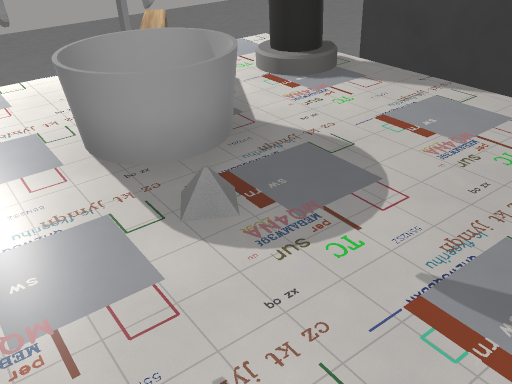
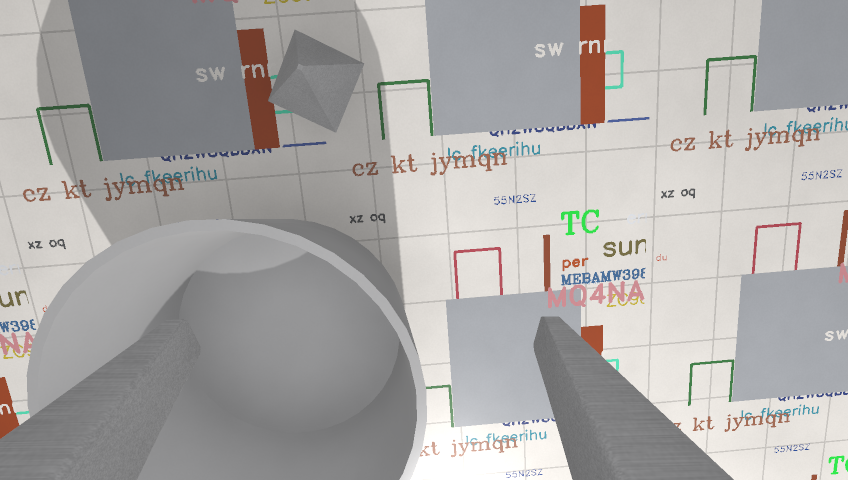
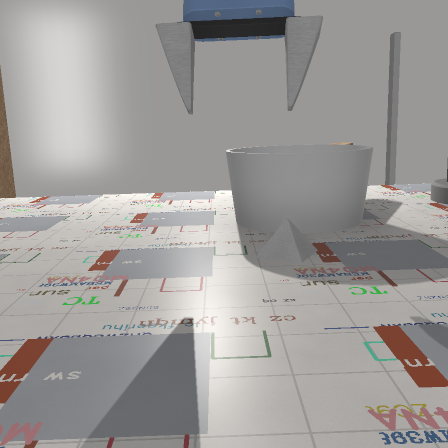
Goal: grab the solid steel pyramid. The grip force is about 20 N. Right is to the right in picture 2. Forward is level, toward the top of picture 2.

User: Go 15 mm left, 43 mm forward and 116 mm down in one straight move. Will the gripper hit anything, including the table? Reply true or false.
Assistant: true
